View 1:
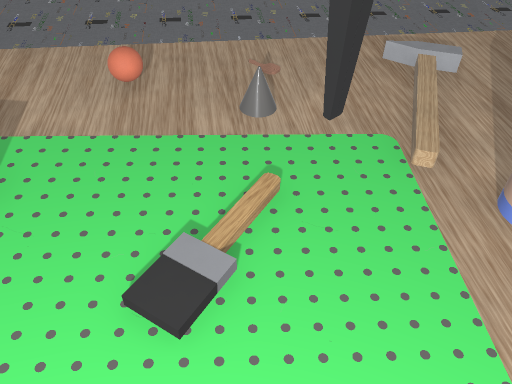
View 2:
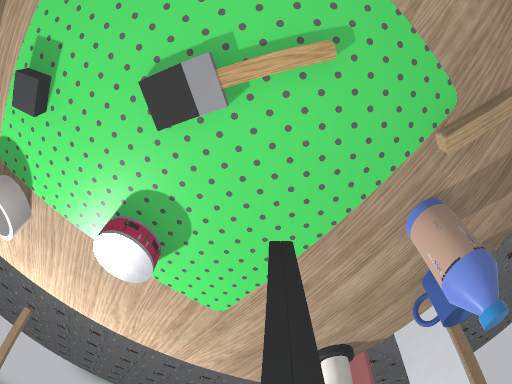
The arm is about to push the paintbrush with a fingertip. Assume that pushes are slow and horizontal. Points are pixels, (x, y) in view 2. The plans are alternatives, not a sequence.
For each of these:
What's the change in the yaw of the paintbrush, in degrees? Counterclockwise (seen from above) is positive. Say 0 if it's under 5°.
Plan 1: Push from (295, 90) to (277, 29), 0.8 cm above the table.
23
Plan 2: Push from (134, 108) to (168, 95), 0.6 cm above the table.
0
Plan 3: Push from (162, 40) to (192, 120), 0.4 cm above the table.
31
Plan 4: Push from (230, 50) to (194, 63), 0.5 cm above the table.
10
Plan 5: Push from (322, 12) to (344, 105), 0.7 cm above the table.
-23
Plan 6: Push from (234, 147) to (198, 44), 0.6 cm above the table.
-31
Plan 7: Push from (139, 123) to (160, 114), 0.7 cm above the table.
0
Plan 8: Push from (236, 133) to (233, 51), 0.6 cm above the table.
23
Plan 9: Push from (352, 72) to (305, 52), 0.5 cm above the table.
8
